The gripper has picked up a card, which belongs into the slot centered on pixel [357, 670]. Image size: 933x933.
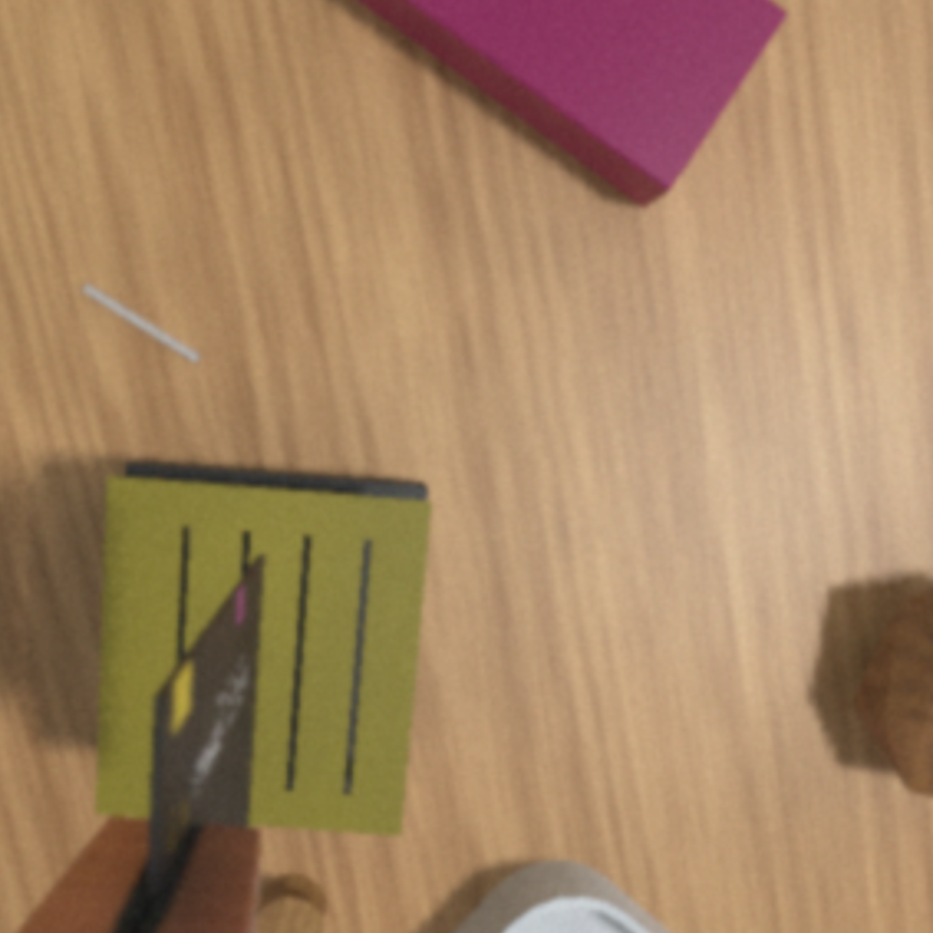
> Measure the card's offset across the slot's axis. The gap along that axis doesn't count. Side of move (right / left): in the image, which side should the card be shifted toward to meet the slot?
Right
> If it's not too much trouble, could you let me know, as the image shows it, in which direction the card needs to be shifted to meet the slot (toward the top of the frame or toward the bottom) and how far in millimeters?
Toward the bottom of the frame, 5.6 mm
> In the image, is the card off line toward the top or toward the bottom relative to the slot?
Toward the top
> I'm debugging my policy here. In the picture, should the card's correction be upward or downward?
Downward
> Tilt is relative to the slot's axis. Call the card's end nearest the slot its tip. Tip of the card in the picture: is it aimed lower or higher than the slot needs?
higher
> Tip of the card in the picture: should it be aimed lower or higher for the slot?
lower
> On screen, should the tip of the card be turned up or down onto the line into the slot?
down
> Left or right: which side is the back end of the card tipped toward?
Left
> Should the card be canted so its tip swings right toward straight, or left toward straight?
Left
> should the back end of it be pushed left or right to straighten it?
right
